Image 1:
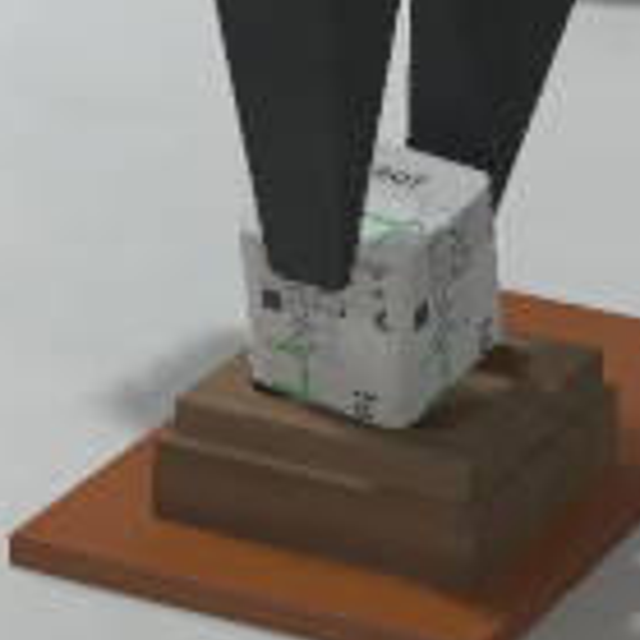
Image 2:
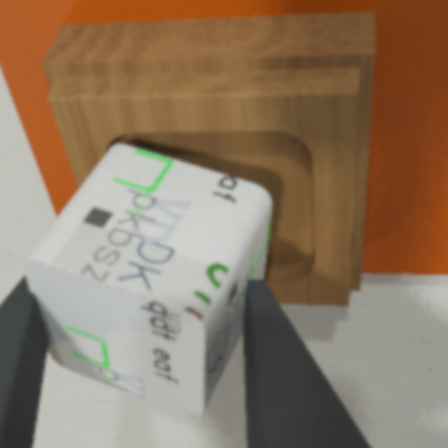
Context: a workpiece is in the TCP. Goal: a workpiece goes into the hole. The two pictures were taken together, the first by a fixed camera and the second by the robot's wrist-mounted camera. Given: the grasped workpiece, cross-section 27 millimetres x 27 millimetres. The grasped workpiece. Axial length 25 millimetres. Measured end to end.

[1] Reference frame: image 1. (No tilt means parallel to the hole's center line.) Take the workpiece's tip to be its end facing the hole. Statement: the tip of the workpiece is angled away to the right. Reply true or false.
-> true
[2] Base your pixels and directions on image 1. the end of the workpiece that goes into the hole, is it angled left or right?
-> right
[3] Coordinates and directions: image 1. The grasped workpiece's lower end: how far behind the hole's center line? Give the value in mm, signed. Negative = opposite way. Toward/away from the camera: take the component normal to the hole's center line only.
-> -3
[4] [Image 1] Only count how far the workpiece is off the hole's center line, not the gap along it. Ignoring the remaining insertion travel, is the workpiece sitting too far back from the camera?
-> No.
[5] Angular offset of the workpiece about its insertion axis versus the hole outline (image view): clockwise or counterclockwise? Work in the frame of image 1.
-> clockwise
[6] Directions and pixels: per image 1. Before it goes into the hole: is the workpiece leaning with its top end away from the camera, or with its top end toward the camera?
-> toward
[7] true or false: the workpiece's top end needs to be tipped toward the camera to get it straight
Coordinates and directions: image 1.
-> false
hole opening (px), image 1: (393, 371)
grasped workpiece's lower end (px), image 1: (378, 352)
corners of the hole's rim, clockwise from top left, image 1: (235, 389), (342, 310), (547, 354), (448, 437)
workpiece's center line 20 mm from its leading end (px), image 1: (367, 232)
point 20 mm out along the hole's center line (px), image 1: (398, 236)
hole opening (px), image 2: (214, 214)
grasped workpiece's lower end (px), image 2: (189, 227)
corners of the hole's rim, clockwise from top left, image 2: (96, 133), (313, 130), (315, 284), (138, 279)
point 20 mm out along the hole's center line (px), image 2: (196, 305)
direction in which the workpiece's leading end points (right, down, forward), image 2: [0.39, -0.75, 0.54]
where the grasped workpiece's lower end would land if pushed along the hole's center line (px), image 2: (193, 211)
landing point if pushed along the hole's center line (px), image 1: (377, 379)
